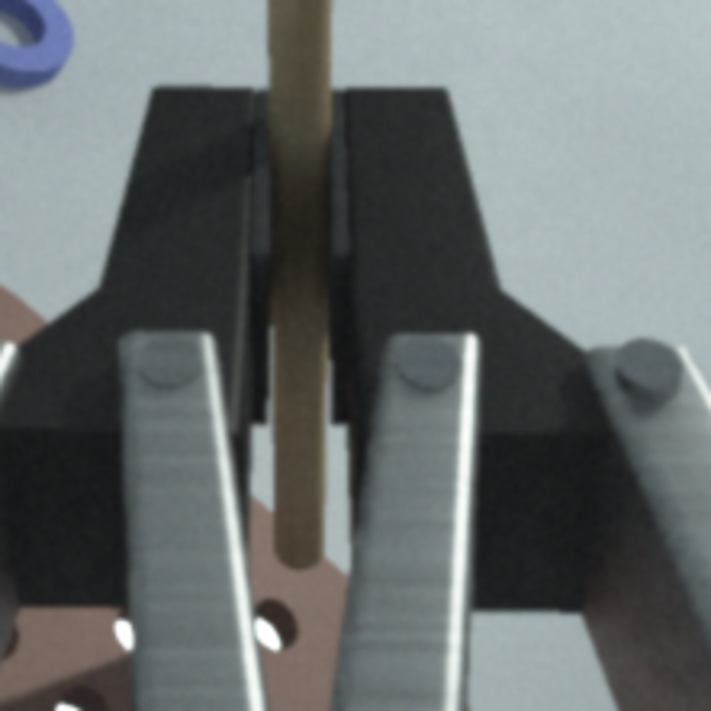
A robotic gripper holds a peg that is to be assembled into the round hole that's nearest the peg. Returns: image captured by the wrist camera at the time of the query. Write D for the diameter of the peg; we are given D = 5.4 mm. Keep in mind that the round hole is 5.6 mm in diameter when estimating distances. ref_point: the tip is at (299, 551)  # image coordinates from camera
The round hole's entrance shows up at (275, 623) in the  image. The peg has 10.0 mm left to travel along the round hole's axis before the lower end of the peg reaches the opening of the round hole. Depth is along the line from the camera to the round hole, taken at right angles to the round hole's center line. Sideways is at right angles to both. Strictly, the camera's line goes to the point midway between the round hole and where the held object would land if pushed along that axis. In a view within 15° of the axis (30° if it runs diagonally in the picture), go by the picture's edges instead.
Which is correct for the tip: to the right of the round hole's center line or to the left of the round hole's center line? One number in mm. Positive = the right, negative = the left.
-3.2
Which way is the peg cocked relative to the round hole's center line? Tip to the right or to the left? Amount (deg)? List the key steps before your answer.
Tip at (299, 551)
50 mm back along its center line: (299, 182)
If it were straight, that would be at (573, 258)
The difference has a component of 244.0 px to the left
At about 11.49 px/mm, that's 244.0 / 11.49 = 21.2 mm
Its tail end leans asin(21.2 / 50) = 25° that way, so its tip points to the right
Final answer: 25° right
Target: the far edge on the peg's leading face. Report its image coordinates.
(310, 537)
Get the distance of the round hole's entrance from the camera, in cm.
18.4 cm
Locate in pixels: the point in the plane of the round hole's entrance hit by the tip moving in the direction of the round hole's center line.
(254, 599)
